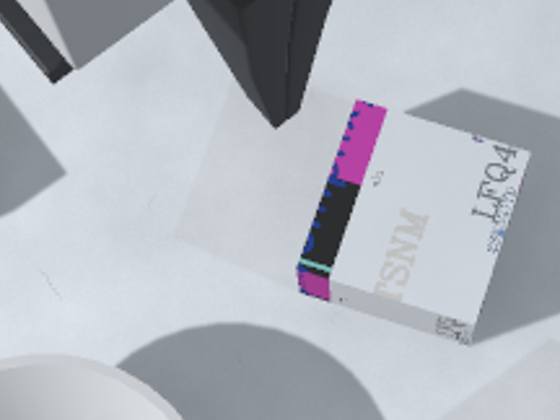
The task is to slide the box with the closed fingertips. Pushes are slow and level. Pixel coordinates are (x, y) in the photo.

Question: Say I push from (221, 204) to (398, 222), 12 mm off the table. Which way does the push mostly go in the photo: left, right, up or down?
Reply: right

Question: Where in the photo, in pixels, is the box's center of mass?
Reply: (413, 223)

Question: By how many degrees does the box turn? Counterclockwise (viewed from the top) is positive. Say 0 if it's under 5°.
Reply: 0
